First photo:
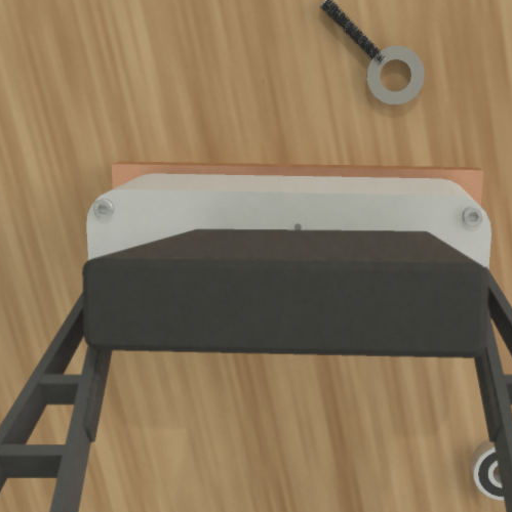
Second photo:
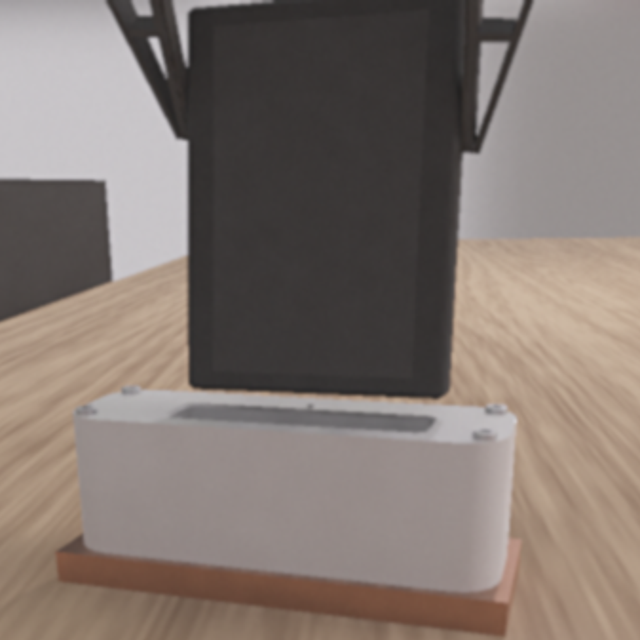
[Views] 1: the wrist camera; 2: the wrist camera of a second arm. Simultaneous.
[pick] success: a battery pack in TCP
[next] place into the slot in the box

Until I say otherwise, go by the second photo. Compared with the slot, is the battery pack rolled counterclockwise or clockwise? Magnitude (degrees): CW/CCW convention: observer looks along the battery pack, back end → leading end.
1° counterclockwise
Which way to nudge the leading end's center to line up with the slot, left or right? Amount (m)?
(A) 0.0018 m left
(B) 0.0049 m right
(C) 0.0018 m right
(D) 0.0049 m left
D
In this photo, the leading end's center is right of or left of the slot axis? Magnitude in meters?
0.0049 m right
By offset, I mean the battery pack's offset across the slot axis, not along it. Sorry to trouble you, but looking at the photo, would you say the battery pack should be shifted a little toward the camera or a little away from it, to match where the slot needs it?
toward
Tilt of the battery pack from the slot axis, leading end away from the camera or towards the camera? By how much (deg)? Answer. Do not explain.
7° towards
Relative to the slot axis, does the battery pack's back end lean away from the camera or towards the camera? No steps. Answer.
Away
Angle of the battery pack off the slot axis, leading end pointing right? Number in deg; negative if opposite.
-2
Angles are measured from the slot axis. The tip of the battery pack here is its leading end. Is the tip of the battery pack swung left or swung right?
It's swung left.
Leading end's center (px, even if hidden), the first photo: (310, 257)
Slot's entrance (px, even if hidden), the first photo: (297, 268)
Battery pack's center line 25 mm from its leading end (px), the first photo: (304, 267)
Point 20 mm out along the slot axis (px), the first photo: (292, 286)
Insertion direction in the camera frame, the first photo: [0.07, -0.25, 0.97]
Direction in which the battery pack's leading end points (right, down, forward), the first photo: [0.07, -0.12, 0.99]
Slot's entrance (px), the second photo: (297, 416)
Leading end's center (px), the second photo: (316, 392)
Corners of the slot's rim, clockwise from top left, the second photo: (163, 416), (188, 402), (435, 416), (424, 432)
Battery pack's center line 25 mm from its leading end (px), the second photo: (319, 292)
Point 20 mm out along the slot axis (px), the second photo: (296, 337)
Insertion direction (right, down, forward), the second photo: [0.02, 0.94, 0.33]
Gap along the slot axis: 0.0054 m
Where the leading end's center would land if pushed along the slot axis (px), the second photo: (316, 413)
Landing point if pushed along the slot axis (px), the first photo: (311, 253)
